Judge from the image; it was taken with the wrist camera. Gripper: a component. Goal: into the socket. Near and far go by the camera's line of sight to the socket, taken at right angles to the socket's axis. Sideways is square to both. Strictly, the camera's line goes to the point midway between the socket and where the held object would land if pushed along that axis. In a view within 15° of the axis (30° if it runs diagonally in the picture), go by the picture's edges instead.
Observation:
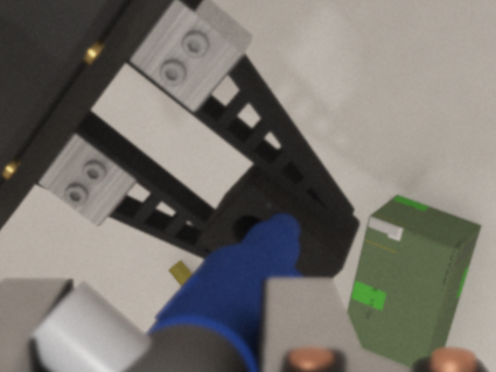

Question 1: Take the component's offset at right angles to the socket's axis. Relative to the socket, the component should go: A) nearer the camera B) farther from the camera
B

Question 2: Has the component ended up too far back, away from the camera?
No

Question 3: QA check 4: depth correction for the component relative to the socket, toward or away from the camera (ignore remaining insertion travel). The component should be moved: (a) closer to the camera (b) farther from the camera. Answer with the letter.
b

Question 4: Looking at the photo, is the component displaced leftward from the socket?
No

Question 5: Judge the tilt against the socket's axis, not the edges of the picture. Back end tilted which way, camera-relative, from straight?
Toward the camera.
